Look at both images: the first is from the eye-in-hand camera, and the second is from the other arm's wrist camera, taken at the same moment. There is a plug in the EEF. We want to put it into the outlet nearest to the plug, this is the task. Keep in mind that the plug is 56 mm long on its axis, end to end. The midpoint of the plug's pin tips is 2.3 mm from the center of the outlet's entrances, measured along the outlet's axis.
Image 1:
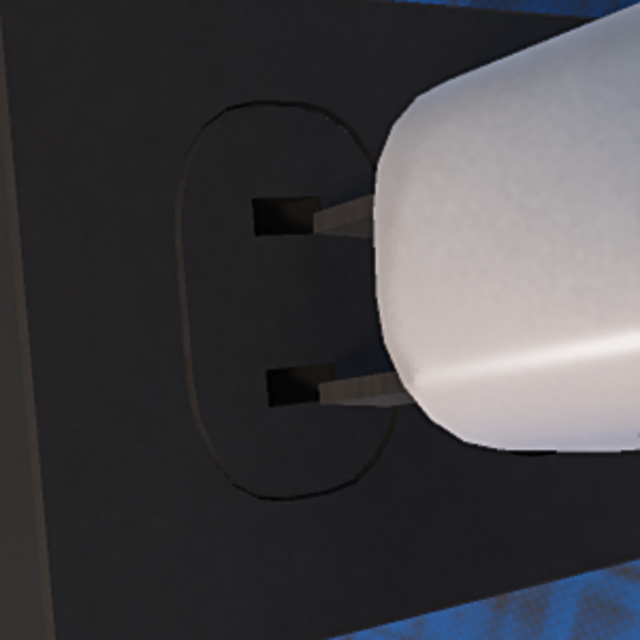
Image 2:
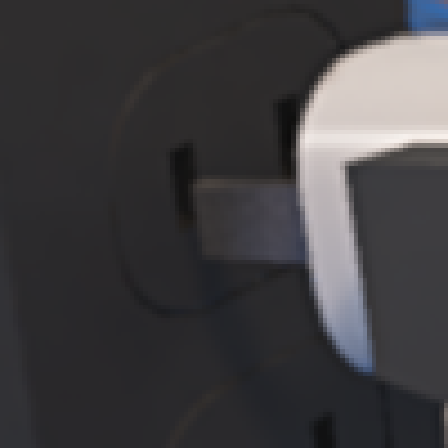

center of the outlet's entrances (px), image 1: (295, 300)
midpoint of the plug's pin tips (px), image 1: (347, 311)
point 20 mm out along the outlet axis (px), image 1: (561, 266)
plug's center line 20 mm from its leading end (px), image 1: (587, 256)
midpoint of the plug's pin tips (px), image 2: (251, 201)
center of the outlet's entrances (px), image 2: (238, 162)
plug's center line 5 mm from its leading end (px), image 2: (294, 202)
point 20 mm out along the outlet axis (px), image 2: (410, 209)
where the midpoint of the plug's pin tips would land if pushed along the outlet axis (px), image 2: (232, 196)
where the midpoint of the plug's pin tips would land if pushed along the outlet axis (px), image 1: (321, 314)
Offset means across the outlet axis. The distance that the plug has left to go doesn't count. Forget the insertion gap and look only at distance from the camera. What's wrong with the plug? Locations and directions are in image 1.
Too far from the camera.
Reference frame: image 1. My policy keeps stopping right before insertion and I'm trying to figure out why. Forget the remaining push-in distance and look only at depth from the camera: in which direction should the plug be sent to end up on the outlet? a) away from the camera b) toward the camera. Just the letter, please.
b
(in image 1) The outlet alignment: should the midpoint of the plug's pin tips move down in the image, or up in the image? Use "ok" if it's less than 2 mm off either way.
ok
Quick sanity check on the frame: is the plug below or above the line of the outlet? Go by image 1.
Below
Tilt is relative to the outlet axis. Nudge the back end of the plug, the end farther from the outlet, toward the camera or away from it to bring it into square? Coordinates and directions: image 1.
Away from it
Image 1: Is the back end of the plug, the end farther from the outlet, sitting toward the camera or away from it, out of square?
Toward the camera
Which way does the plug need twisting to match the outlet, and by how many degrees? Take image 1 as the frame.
Counterclockwise, 7°
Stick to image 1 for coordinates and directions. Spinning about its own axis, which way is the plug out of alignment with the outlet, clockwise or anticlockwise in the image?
It's out clockwise.
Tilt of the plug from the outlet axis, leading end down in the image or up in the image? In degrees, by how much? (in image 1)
down, 5°
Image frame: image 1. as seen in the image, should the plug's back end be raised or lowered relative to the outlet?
it should be lowered.
